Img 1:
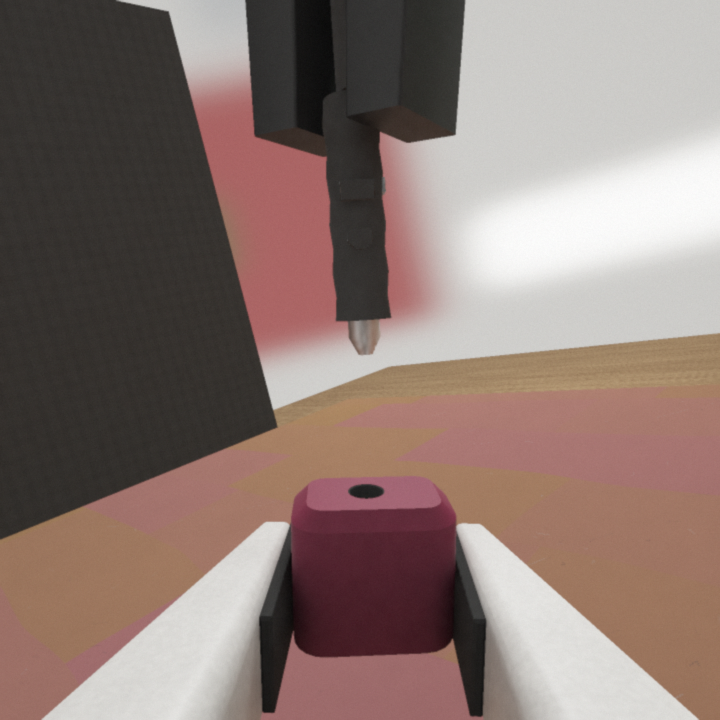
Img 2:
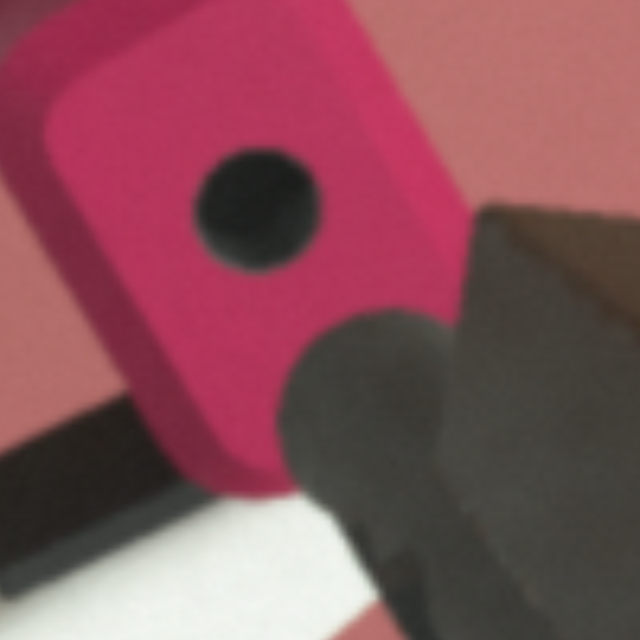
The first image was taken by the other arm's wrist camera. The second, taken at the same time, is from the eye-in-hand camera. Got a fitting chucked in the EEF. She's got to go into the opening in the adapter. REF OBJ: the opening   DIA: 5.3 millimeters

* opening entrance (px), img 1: x=366, y=491
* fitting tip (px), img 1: x=365, y=354
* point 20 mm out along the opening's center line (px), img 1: x=366, y=363
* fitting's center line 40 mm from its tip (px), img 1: x=347, y=67
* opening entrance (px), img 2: x=258, y=210
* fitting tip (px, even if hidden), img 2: x=352, y=384
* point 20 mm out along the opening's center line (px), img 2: x=370, y=359
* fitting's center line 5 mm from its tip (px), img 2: x=388, y=419
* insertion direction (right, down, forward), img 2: [-0.02, -0.15, 0.99]
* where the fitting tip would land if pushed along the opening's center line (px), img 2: x=233, y=220
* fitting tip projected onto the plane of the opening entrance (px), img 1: x=365, y=494
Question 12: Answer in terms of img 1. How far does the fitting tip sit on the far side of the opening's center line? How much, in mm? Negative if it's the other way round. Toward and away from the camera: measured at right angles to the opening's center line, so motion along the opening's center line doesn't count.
-1.1
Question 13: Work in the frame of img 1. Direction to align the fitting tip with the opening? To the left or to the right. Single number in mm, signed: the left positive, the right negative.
-0.1
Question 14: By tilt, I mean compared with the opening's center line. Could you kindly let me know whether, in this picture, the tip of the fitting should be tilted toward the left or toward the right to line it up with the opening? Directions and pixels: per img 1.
The tip should be tilted toward the left.
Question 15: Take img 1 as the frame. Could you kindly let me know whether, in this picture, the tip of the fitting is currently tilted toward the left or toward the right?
The tip is tilted toward the right.
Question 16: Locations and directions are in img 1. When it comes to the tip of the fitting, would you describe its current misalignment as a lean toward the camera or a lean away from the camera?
Toward
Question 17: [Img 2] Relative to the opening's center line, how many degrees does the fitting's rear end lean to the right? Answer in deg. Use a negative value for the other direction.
1
